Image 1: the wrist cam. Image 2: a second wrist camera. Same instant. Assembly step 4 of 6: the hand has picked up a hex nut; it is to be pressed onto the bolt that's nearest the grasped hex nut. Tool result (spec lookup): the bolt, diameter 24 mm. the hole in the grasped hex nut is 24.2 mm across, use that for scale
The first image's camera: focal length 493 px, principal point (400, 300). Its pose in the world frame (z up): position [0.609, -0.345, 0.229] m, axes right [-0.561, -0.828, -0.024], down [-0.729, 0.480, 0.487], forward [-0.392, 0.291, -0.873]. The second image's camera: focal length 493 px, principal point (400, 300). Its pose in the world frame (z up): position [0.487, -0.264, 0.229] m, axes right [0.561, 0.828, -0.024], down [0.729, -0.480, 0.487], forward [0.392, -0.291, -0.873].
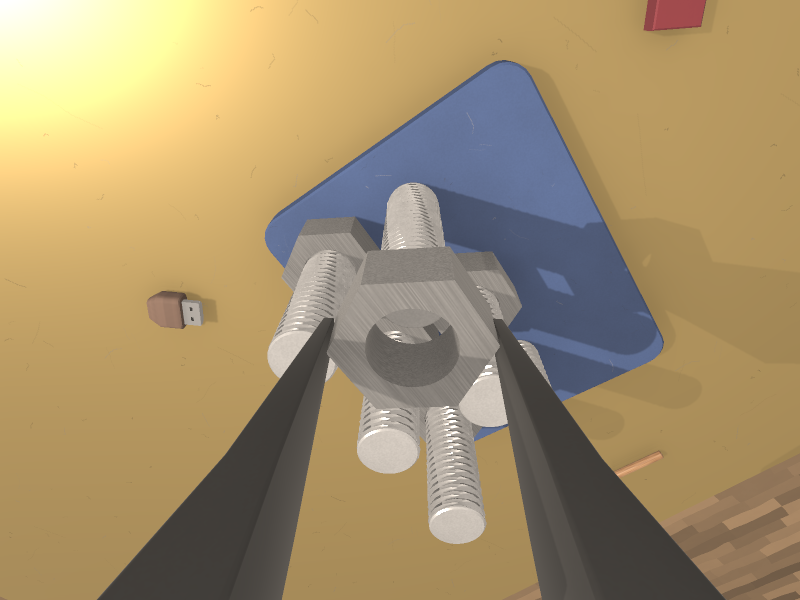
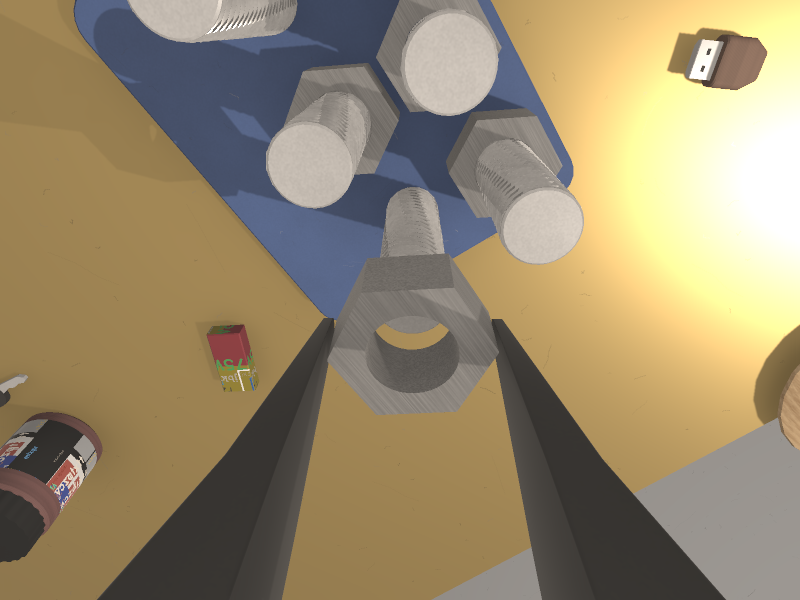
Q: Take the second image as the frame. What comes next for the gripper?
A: It's lined up and straight, so guide it straight on.
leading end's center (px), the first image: (412, 309)
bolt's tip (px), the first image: (412, 297)
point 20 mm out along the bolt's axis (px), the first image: (412, 333)
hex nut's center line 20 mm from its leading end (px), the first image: (412, 348)
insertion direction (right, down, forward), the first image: [0.02, -0.49, 0.87]
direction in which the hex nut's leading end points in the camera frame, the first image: [0.03, -0.49, 0.87]
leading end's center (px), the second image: (412, 315)
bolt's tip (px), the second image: (412, 303)
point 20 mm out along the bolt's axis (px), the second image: (411, 339)
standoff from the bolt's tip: 7.3 mm
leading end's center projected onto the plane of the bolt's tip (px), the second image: (412, 303)
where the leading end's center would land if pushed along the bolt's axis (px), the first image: (412, 297)
